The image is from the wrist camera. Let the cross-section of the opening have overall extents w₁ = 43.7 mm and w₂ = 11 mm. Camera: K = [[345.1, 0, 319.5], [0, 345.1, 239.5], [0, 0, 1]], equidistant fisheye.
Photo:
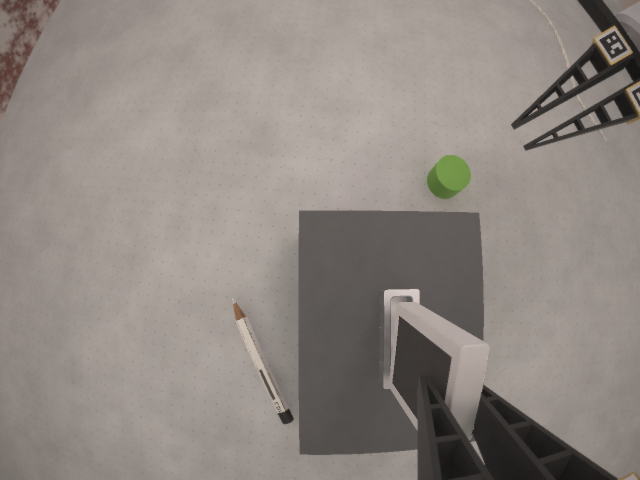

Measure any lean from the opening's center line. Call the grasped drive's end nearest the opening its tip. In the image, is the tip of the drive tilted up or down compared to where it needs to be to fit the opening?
up
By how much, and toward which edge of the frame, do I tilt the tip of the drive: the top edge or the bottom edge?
11° toward the bottom edge
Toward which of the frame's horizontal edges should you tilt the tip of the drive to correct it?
Toward the bottom edge
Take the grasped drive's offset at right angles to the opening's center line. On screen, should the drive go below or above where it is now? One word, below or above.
above
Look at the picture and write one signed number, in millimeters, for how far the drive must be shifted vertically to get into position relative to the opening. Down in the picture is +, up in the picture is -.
-1.4 mm
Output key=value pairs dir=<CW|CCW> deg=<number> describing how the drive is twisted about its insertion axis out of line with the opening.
dir=CW deg=2
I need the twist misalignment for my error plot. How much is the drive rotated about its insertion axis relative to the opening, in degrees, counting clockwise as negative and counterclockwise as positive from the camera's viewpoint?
-2°
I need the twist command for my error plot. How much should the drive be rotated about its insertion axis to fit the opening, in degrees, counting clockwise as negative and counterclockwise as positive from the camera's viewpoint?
2°
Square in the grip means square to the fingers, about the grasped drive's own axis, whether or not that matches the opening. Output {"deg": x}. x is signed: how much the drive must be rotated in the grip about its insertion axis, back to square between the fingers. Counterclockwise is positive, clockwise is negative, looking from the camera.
{"deg": 3}
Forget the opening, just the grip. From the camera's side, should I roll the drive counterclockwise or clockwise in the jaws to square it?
counterclockwise
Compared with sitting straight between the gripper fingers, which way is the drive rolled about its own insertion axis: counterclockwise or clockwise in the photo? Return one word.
clockwise
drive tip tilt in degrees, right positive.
-5
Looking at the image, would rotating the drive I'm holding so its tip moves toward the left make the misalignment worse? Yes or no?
Yes
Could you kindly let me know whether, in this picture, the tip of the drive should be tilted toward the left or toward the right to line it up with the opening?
The tip should be tilted toward the right.
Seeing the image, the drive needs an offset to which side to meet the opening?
The right
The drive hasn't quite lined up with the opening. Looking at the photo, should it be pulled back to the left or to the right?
It should be pulled back to the right.
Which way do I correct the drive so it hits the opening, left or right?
right
